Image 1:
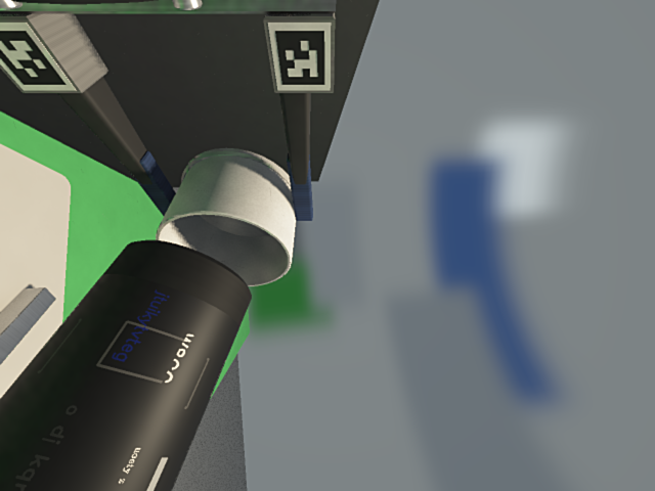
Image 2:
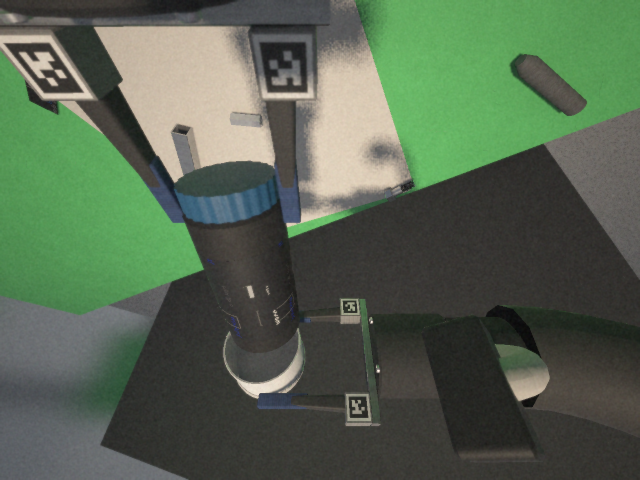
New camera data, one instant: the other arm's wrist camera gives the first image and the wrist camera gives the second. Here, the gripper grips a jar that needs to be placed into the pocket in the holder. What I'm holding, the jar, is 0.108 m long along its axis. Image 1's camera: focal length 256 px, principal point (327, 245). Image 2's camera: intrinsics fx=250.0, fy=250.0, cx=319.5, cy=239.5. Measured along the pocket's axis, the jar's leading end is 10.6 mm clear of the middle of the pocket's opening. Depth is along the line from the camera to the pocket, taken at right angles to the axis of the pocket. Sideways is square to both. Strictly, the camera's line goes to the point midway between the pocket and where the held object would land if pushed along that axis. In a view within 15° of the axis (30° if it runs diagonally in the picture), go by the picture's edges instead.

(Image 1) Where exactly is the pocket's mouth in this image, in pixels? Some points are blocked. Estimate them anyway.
(227, 256)

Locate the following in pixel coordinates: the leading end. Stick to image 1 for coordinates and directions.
(194, 274)

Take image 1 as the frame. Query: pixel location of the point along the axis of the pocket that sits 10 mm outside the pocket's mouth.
(221, 277)

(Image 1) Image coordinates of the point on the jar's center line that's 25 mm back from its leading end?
(157, 337)

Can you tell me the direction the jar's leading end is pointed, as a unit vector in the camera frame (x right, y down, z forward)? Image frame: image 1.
[0.21, -0.80, 0.57]

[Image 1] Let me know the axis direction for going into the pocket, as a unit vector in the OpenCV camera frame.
[0.00, -0.80, 0.60]

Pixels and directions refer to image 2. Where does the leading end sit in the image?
(266, 322)

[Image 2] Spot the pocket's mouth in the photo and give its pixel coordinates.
(262, 341)

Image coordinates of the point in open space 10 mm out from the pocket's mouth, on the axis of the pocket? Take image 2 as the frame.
(259, 336)

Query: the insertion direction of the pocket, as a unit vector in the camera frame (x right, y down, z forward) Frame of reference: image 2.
[0.02, 0.68, 0.73]

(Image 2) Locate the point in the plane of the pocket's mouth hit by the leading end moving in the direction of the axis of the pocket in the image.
(269, 329)

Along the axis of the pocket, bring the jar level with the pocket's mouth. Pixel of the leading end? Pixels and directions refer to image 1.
(202, 252)

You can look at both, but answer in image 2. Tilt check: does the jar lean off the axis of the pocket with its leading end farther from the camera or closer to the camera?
closer

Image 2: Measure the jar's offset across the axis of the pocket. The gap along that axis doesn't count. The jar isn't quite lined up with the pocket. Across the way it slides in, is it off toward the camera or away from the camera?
away

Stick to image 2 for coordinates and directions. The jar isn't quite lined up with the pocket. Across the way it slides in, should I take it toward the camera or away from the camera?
toward

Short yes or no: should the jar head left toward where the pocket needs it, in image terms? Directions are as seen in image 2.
Yes

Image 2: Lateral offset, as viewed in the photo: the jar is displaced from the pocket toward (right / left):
Right
